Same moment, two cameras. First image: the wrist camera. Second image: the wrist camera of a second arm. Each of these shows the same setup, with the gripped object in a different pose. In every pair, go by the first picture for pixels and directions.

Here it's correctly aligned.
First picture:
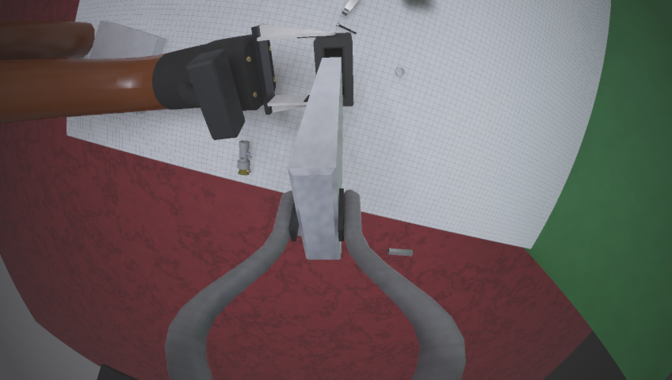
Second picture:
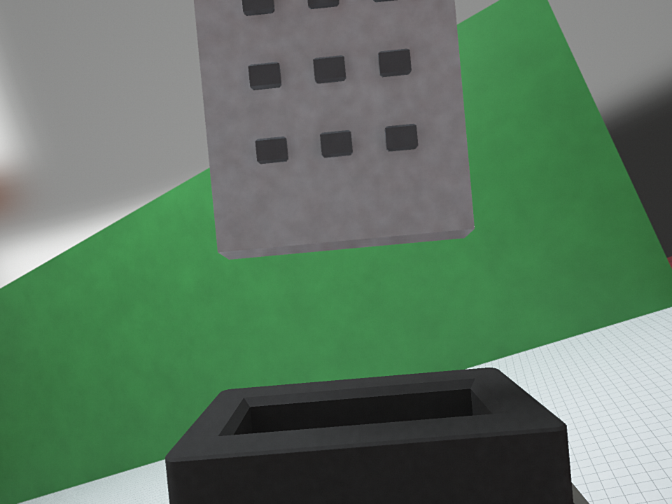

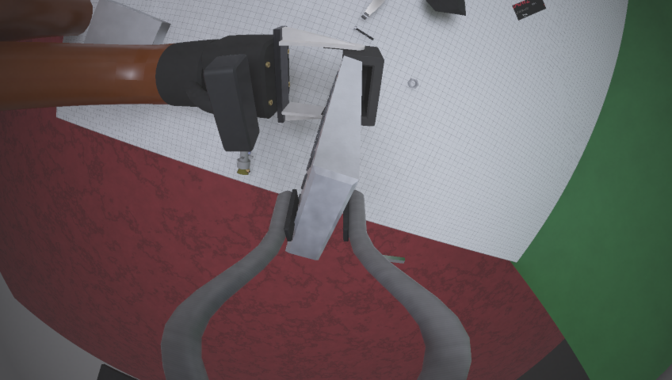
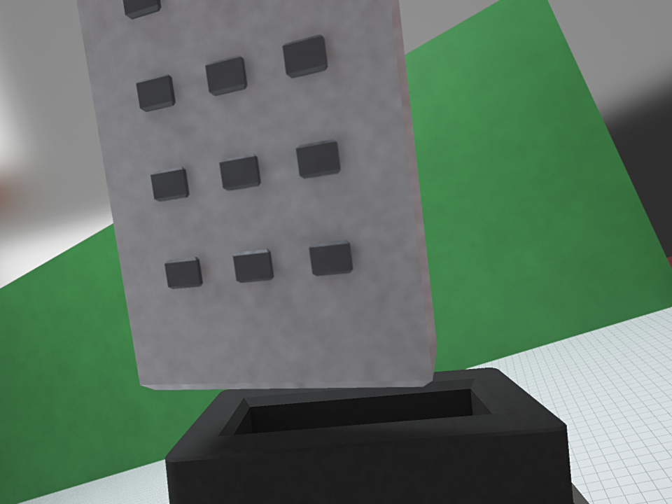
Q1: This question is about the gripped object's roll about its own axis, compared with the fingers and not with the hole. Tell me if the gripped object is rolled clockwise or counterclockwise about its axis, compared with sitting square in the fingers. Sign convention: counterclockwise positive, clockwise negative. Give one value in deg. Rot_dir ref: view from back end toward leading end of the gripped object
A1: -20
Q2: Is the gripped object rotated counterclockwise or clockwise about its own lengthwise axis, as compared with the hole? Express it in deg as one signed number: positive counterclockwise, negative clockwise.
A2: -15
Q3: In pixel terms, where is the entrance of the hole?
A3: (360, 92)
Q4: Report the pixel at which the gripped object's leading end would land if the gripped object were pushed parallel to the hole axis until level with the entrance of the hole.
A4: (343, 79)

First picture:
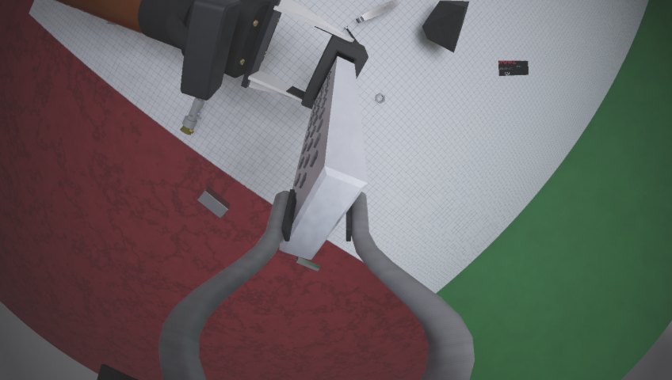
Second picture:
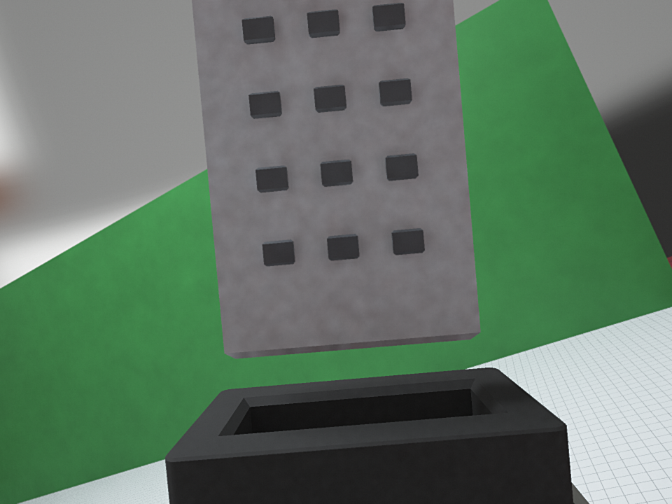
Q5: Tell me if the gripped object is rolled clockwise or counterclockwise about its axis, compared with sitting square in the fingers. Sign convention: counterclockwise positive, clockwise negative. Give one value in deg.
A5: -28
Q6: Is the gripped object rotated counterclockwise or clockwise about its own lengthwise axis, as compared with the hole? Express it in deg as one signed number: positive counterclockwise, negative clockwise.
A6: 0
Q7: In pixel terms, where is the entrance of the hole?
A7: (333, 80)
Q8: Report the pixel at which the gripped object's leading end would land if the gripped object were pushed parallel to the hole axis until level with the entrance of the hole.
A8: (333, 80)

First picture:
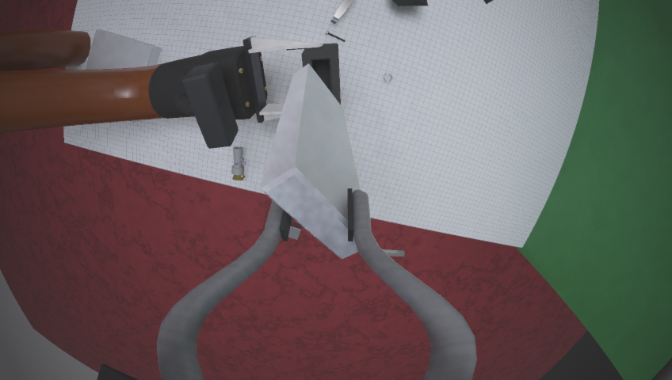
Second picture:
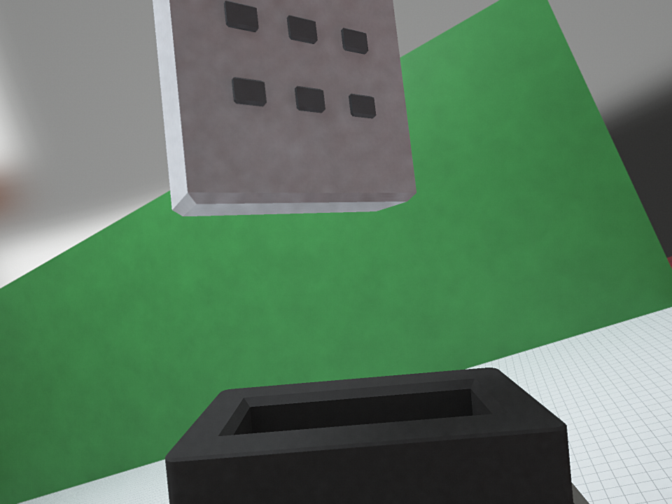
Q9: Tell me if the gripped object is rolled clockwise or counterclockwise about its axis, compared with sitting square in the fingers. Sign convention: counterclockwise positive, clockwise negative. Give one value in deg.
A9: 32
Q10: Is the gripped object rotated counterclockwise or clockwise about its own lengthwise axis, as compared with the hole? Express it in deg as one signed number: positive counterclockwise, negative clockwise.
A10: 32
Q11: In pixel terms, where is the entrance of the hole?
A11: (322, 84)
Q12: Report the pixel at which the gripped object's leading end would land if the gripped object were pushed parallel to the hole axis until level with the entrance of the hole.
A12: (321, 76)

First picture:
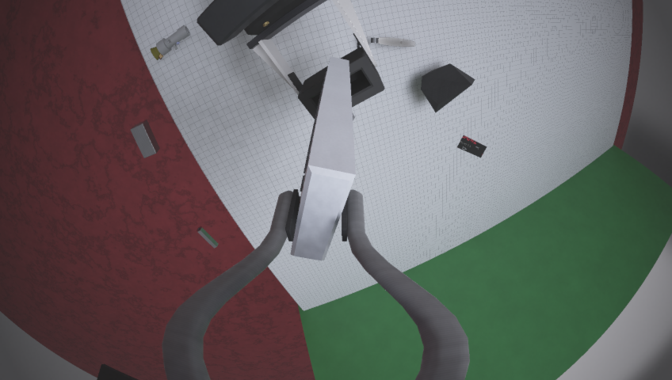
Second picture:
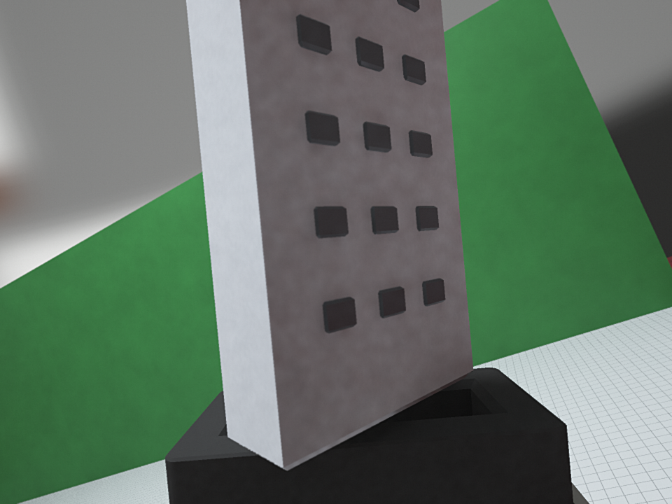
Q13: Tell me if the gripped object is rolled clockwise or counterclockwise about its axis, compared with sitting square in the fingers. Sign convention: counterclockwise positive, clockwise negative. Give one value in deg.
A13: -16
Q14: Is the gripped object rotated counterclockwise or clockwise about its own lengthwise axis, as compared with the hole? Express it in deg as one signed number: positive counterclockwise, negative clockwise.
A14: 44
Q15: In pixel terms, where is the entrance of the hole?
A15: (340, 92)
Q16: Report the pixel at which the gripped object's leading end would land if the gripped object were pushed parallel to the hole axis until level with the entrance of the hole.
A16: (332, 83)
